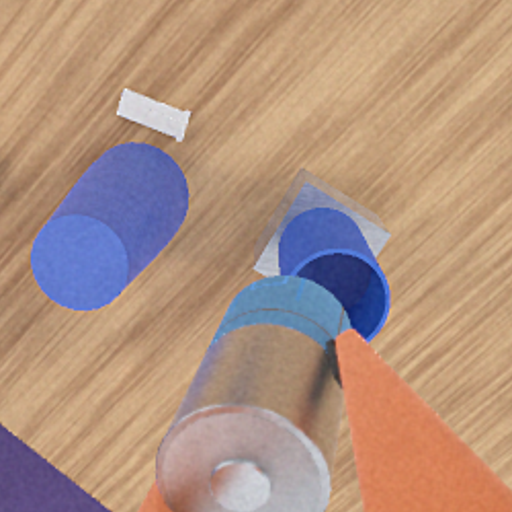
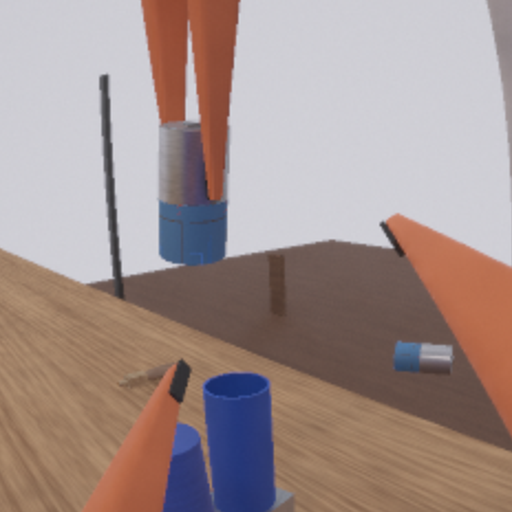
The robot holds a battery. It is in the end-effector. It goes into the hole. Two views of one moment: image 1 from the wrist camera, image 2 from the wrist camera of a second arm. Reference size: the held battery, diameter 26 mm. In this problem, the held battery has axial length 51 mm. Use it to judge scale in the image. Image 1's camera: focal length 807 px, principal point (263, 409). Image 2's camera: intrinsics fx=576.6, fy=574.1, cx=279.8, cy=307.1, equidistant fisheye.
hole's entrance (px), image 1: (336, 302)
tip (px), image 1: (286, 336)
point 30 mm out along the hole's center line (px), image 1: (346, 338)
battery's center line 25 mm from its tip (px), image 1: (267, 398)
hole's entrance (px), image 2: (236, 384)
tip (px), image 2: (192, 254)
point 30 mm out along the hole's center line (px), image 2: (232, 318)
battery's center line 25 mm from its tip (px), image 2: (193, 191)
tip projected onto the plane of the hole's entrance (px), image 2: (204, 398)
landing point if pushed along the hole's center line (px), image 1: (280, 262)
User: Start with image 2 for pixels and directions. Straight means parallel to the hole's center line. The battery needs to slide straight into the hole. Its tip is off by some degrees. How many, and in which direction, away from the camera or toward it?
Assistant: 10 degrees, away from the camera.
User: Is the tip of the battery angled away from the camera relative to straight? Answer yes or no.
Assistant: yes
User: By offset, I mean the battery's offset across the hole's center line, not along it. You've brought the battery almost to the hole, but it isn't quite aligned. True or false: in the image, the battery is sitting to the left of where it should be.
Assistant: True
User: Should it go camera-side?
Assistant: No.
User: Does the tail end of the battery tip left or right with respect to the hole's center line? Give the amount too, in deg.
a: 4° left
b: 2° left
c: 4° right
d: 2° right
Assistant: c
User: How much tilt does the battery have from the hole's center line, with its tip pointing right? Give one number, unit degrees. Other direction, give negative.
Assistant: -4
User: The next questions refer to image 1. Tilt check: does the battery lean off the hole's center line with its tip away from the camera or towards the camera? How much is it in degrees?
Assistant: 4° towards
